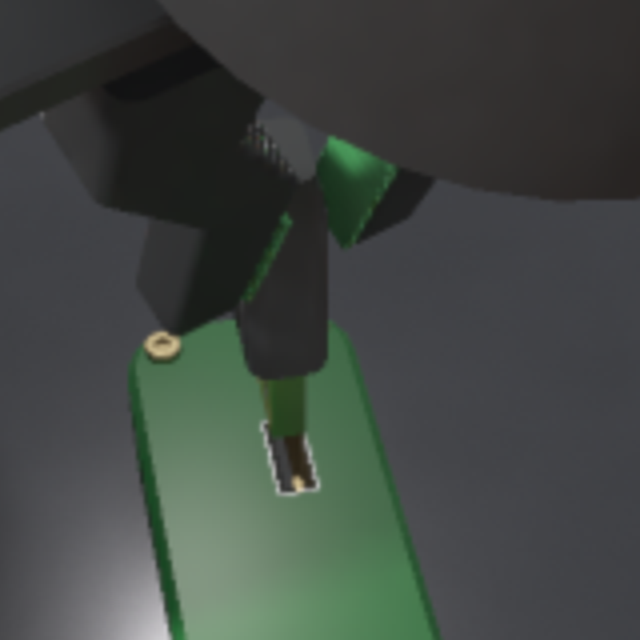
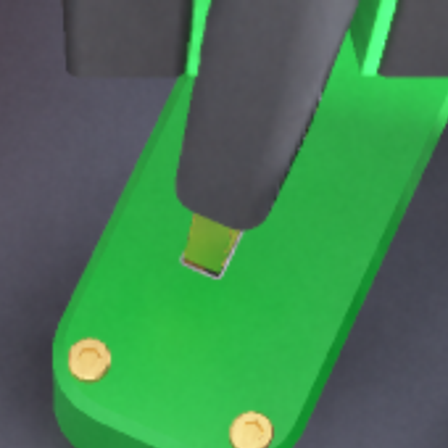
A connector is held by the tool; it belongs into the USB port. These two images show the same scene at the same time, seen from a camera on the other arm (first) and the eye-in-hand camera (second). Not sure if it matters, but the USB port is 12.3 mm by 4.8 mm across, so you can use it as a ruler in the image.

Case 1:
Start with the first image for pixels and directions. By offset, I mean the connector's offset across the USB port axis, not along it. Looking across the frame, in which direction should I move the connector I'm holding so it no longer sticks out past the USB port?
To the right.

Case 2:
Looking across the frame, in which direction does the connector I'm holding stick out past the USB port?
To the left.

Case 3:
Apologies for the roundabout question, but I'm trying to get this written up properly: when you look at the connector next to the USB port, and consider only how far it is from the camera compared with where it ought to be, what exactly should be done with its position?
Move it closer to the camera

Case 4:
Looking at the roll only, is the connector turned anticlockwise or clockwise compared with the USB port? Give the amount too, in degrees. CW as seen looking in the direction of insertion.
0°

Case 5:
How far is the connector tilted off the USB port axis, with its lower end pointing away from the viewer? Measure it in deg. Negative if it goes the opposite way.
0

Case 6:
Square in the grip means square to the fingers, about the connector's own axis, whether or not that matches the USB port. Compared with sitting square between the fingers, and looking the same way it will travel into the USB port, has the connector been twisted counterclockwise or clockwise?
clockwise

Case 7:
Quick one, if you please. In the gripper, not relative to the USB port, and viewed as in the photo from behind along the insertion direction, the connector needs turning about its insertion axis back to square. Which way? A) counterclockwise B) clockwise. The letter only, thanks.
A
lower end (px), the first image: (280, 402)
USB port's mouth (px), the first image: (289, 455)
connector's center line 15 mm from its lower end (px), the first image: (279, 319)
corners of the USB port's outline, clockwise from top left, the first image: (263, 423), (298, 418), (317, 488), (280, 493)
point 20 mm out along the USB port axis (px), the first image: (287, 347)
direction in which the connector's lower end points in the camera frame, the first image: [-0.08, 0.67, 0.74]
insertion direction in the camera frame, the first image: [-0.07, 0.67, 0.74]
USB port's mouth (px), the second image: (221, 224)
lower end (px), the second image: (223, 219)
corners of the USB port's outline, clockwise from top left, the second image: (224, 171), (261, 187), (218, 278), (181, 261)
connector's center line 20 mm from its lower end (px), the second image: (256, 105)
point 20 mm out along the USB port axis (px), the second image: (253, 120)
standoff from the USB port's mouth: 7 mm
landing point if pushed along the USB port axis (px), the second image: (214, 249)
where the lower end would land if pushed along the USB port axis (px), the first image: (281, 437)
